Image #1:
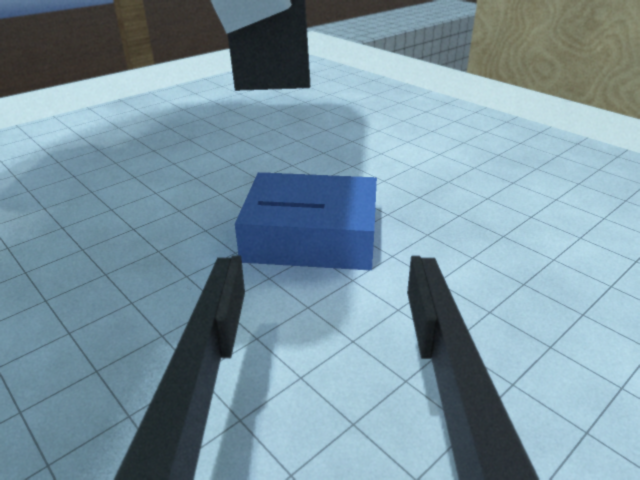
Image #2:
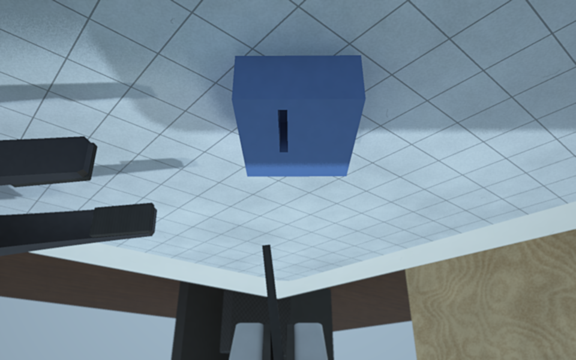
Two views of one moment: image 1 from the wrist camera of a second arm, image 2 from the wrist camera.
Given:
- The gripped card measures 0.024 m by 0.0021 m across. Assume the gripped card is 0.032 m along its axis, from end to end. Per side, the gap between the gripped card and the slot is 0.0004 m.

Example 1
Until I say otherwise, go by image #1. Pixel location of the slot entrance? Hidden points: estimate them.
[290, 204]
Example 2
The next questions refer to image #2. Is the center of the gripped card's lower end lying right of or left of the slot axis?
left
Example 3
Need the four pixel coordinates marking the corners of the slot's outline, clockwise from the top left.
[277, 109], [287, 109], [288, 152], [279, 152]
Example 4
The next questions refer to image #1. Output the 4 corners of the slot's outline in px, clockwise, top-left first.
[258, 201], [324, 204], [324, 208], [256, 205]
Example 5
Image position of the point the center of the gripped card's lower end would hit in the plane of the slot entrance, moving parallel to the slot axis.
[280, 209]
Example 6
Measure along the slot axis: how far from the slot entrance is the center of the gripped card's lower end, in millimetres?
44.1 mm
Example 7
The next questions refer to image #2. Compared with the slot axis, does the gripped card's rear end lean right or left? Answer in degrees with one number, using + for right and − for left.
7
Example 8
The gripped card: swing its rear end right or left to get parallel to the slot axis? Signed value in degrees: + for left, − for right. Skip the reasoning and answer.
7
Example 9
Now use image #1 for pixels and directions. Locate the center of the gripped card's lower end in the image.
[272, 89]
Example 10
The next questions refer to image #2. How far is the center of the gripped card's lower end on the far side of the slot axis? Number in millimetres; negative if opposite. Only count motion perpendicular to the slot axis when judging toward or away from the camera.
-3.2
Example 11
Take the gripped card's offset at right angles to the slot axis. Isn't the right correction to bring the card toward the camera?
No
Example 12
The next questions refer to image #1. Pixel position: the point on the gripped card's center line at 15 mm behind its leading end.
[267, 38]
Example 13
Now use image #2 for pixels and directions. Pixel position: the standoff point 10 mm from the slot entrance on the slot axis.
[283, 159]
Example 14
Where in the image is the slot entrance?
[283, 132]
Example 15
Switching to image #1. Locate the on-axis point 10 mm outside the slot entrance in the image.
[289, 180]
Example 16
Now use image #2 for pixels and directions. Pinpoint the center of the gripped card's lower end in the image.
[268, 261]
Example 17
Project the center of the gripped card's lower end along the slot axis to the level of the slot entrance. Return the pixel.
[271, 126]
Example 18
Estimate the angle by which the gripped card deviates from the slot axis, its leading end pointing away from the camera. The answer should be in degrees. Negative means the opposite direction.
4
